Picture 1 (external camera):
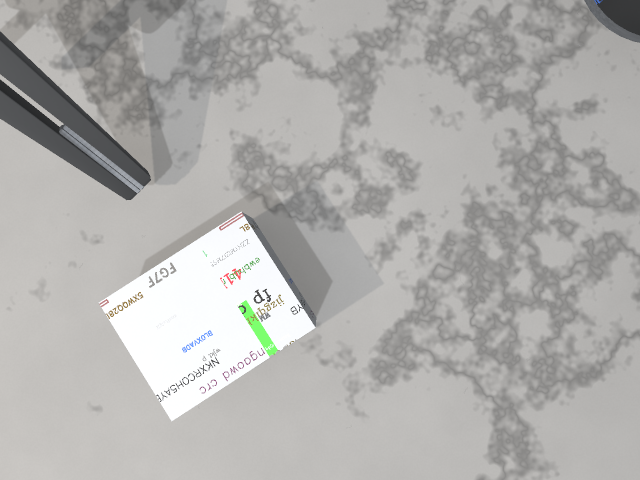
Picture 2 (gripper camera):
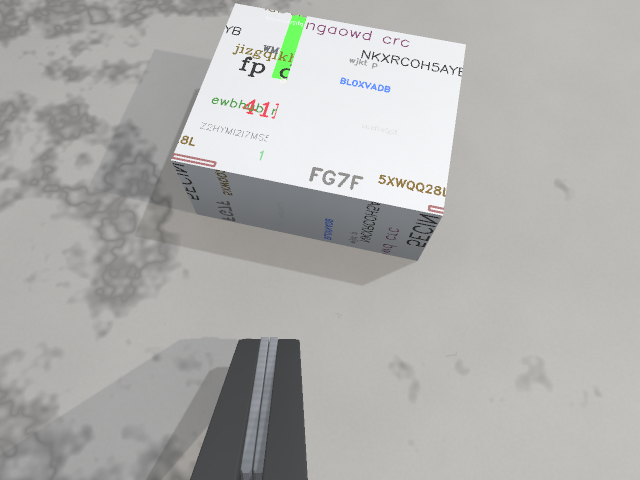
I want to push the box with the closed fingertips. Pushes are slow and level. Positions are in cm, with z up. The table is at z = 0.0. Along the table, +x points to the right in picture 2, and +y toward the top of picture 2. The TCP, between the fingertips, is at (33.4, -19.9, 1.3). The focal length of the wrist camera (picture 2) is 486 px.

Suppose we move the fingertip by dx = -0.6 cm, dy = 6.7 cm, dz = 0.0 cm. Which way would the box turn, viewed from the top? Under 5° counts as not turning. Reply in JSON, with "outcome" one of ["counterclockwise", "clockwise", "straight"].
{"outcome": "clockwise"}
